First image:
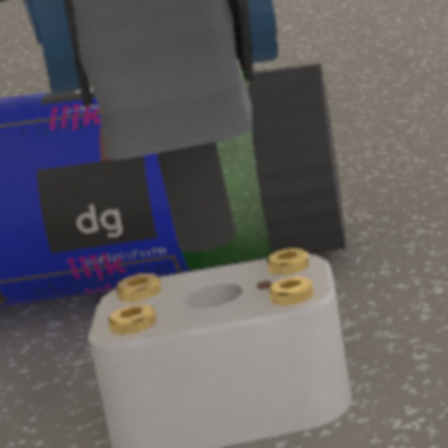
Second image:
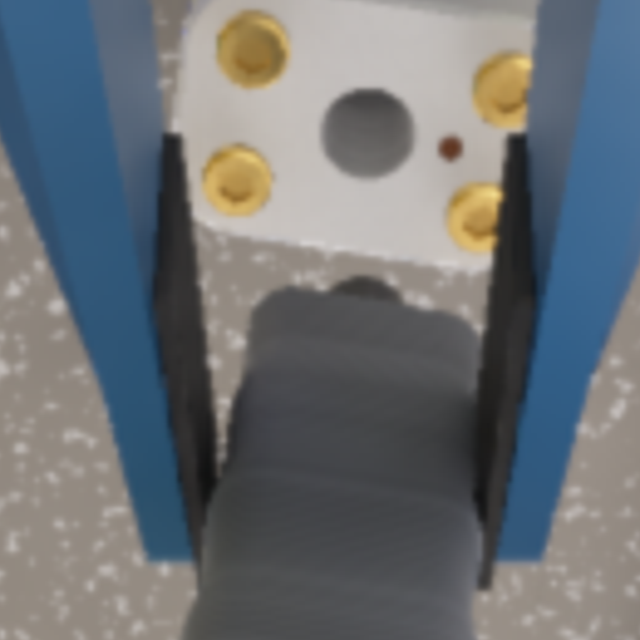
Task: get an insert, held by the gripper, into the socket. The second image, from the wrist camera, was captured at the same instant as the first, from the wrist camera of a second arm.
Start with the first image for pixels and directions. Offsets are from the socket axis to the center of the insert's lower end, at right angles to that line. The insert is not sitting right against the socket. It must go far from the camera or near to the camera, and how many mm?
Far from the camera, by 10 mm.

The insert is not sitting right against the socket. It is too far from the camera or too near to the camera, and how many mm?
Too near to the camera, by 10 mm.

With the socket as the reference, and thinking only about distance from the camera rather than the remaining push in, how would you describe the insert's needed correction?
Further from the camera

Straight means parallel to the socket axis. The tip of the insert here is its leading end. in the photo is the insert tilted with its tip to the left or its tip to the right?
right

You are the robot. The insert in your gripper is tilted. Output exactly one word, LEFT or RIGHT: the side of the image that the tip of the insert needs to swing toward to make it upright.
LEFT

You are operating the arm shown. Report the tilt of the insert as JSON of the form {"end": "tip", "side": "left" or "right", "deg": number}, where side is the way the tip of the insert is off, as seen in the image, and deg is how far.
{"end": "tip", "side": "right", "deg": 3}
